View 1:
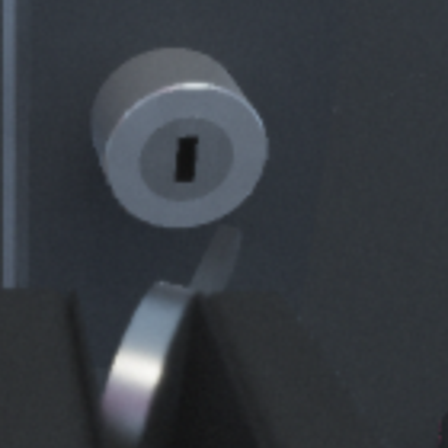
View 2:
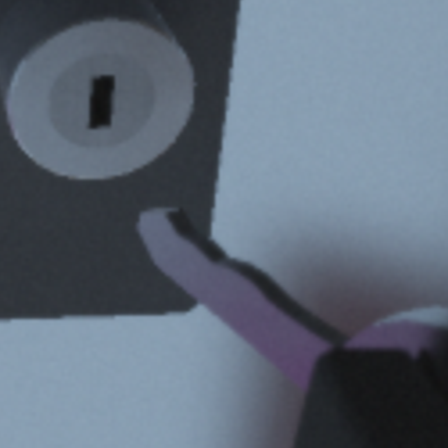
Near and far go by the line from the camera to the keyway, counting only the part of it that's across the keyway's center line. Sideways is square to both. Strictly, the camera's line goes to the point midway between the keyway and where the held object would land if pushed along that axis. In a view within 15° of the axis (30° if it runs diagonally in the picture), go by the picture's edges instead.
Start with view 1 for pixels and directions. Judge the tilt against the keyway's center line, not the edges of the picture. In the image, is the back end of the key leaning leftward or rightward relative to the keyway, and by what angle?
Leftward, 21.7°
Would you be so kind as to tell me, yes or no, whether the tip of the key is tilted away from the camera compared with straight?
Yes
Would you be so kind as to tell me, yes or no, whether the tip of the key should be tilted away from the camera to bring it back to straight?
No
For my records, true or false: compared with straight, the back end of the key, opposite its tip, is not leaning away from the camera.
True
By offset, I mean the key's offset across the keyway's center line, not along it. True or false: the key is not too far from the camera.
True
